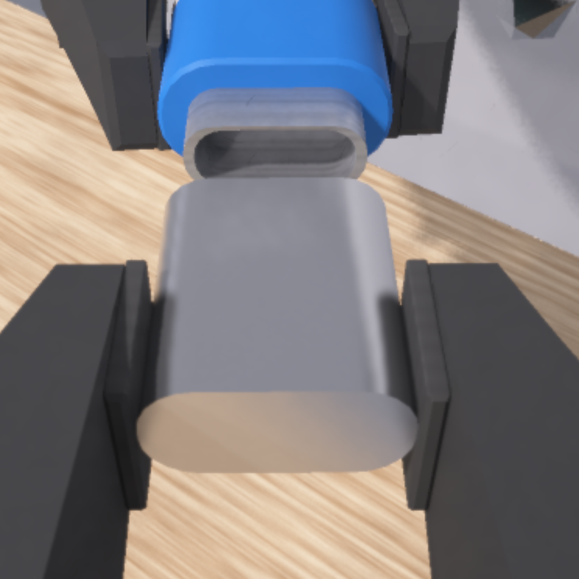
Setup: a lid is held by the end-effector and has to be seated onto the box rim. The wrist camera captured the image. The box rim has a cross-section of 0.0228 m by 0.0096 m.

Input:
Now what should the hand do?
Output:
It's lined up and straight, so slide it straight on.
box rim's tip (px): (275, 158)
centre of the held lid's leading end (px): (275, 217)
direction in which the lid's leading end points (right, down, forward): [0.00, -0.67, 0.74]
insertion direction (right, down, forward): [0.01, -0.67, 0.74]
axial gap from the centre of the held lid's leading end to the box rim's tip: 11.4 mm
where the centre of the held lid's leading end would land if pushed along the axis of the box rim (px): (275, 158)
